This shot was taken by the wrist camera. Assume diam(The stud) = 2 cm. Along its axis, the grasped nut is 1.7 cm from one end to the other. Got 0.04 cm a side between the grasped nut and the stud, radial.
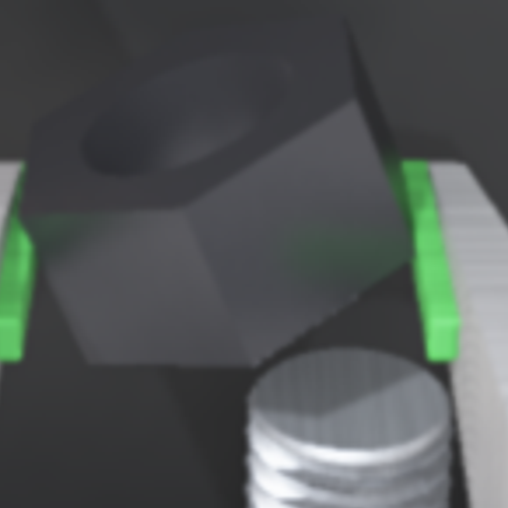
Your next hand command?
Tilt the grasped nut's rear end 21° right and 2° farther from the camera, pivoting on its leading end. Shift the grasped nut 10 mm right and 4 mm closer to the camera. Then guide it straight on.
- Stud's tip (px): (350, 398)
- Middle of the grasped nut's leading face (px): (250, 261)
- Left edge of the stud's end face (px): (255, 396)
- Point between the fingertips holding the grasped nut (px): (224, 178)
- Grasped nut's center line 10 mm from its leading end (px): (212, 174)
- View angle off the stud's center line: 57°
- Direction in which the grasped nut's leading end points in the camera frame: [0.36, 0.84, 0.41]
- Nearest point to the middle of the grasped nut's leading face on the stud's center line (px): (353, 285)
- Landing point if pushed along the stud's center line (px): (250, 372)
